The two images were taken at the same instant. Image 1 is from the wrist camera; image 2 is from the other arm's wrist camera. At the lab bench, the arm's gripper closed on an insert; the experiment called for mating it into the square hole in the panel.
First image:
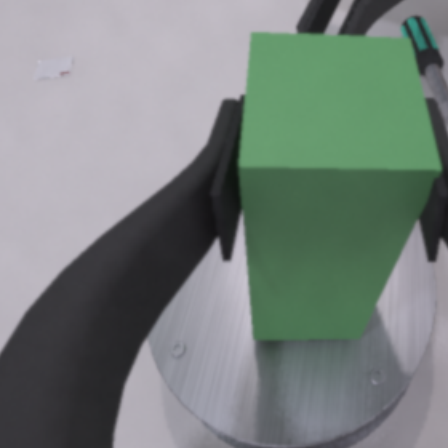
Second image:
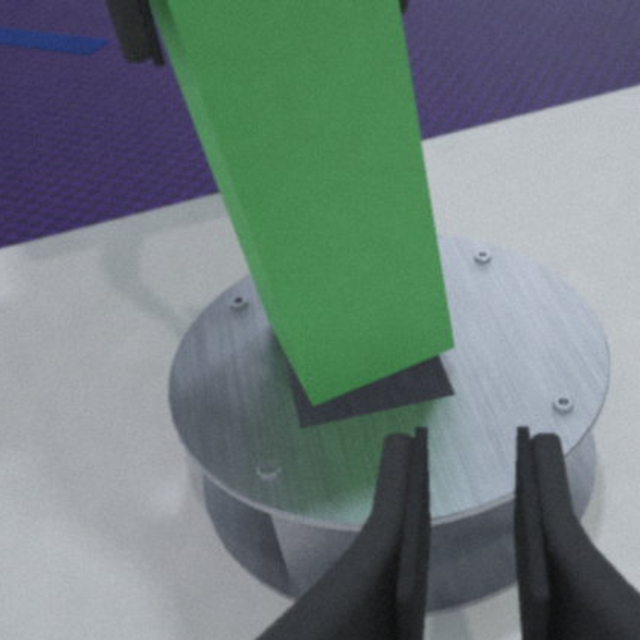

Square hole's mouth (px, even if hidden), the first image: (310, 271)
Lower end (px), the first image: (305, 286)
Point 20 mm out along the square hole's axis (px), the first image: (308, 245)
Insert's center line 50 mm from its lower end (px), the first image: (317, 213)
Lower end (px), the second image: (358, 333)
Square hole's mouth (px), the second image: (363, 361)
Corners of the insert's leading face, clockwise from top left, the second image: (268, 320), (396, 271), (455, 347), (313, 406)
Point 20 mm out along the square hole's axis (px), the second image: (353, 289)
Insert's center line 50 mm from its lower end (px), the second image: (301, 128)
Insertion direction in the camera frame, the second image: [0.03, 0.68, 0.74]
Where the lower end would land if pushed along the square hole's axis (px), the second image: (359, 343)
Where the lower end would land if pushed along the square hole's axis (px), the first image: (306, 289)

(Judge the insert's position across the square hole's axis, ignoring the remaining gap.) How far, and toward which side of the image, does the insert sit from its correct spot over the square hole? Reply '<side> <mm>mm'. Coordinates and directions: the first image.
left 1.9mm

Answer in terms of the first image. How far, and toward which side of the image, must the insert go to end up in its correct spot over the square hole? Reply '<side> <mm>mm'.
right 1.9mm

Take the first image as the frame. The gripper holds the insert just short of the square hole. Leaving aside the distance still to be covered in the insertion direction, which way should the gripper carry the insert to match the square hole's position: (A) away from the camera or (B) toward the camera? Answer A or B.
A

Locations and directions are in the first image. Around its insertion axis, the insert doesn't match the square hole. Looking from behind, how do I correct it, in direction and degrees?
Clockwise by 9°

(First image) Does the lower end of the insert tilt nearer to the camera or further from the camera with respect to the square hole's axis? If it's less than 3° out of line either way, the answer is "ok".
ok

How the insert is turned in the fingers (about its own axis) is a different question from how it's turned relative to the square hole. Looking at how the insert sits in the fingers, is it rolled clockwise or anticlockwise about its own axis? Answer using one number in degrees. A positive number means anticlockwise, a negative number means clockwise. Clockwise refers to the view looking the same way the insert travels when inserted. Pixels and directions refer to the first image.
3

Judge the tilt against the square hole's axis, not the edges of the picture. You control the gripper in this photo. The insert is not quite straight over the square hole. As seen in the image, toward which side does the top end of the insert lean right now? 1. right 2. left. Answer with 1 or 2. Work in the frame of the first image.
1

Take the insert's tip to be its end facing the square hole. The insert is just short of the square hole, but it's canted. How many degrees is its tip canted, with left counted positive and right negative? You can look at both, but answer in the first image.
+5°
